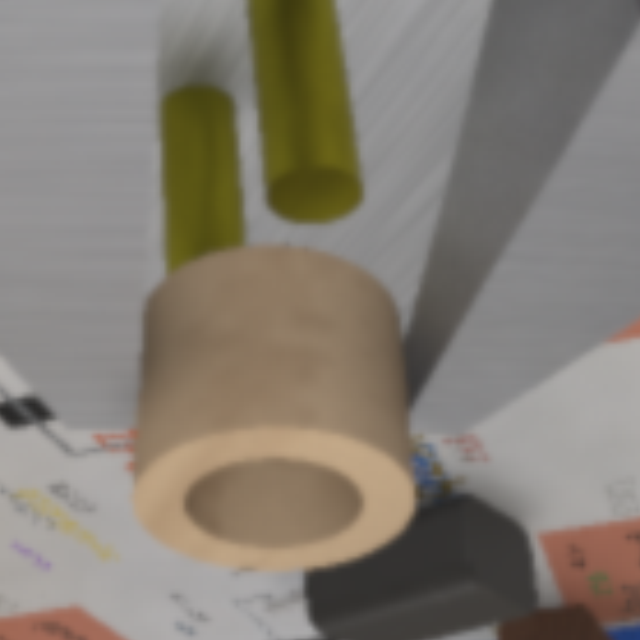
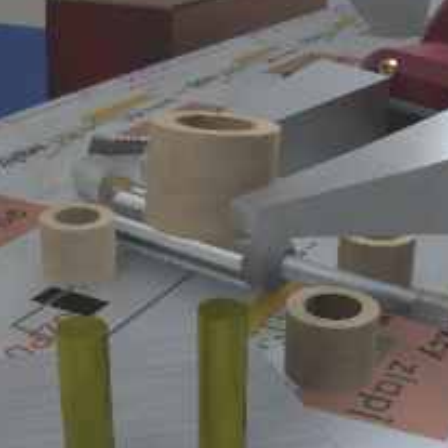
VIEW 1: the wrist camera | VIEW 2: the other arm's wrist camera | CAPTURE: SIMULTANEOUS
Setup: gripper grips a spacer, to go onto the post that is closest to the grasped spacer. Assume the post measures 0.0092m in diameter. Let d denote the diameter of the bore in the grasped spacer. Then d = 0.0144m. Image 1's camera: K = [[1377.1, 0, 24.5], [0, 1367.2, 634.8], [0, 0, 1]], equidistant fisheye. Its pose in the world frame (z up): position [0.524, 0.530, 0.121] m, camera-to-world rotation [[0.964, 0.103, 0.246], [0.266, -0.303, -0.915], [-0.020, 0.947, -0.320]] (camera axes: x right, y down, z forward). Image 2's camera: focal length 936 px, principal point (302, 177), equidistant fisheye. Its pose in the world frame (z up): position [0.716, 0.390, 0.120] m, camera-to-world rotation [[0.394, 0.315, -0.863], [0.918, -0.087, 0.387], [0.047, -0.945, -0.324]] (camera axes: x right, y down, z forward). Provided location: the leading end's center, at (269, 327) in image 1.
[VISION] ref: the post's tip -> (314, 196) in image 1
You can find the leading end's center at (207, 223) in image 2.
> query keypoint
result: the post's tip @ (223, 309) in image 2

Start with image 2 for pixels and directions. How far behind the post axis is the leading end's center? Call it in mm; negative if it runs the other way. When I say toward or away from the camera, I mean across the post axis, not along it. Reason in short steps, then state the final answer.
Image 2: leading end at (207, 223), post at (223, 309)
Image 1: leading end at (269, 327), post at (314, 196)
Let g be the gap along the axis, d the offset away from image 2's camera, and s the offset to the right in image 2
s ≈ -2.9 mm
In image 2 it looks 15.1 mm out along the axis: 0.89 g + 0.46 d = 15.1
In image 1 it looks 11.1 mm out along the axis: 0.8 g - 0.44 d - 0.4 s = 11.1
Solving: g = 14.8 mm, d = 4.3 mm
Answer: 4.3
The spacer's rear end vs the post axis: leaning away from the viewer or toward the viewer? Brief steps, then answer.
If it were straight, the spacer would be seen about 68° from end-on
It's seen about 74° from end-on
Its rear end leans 74 - 68 = 6° away from the viewer, so its leading end points toward the viewer
Answer: away
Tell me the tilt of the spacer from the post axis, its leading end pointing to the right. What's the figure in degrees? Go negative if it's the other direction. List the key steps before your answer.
Leading end at (207, 223)
10 mm back along its center line: (211, 167)
If it were straight, that would be at (208, 169)
The difference has a component of 3.2 px to the right
At about 5.76 px/mm, that's 3.2 / 5.76 = 0.6 mm
Its rear end leans asin(0.6 / 10) = 3° that way, so its leading end points to the left
Answer: -3
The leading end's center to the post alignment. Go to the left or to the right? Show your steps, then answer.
Leading end at (207, 223), post at (223, 309)
Gap along the axis ≈ 14.8 mm
Pushed straight on, it lands at (207, 298)
Its miss has a component of 15.9 px to the left
Scale that way ≈ 5.54 px/mm
Offset = 15.9 / 5.54 = 2.9 mm
Answer: right
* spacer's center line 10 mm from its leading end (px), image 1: (272, 422)
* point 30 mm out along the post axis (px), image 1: (341, 487)
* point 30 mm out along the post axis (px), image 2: (226, 148)
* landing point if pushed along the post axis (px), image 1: (259, 192)
